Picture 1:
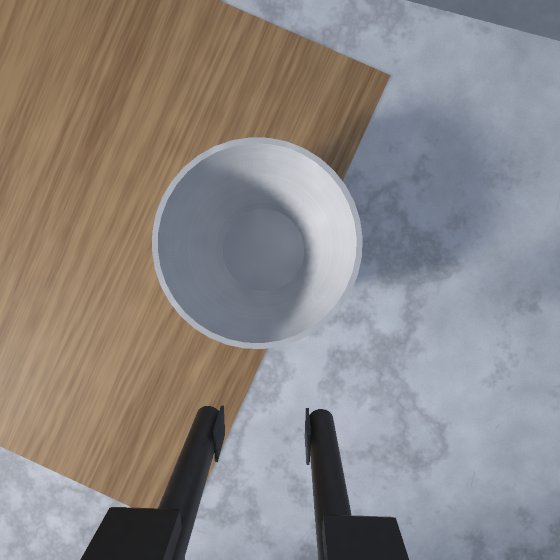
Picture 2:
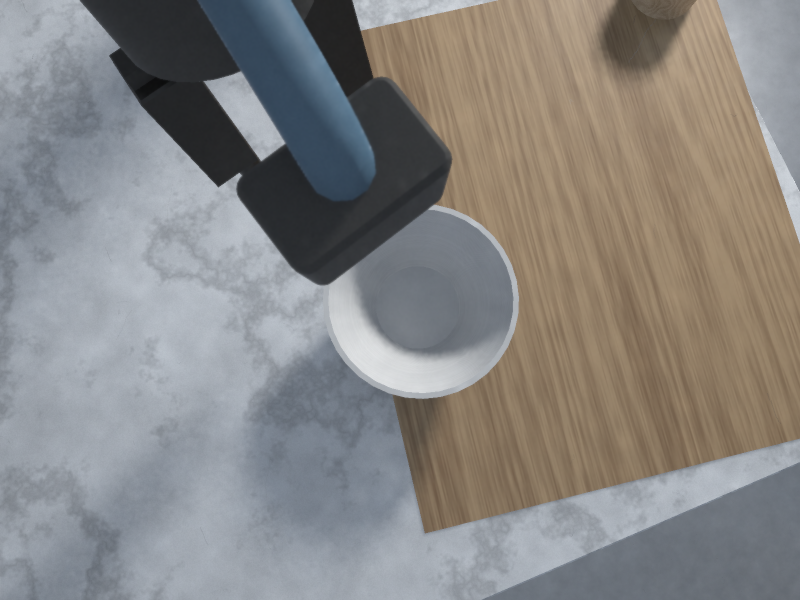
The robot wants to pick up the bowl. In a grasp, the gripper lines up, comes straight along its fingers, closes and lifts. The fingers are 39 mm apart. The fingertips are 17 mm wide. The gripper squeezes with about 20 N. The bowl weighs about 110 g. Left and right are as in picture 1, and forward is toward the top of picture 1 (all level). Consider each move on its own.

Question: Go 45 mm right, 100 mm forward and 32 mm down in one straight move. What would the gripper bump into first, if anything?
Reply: Nothing

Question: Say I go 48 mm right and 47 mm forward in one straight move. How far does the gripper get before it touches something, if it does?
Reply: All the way
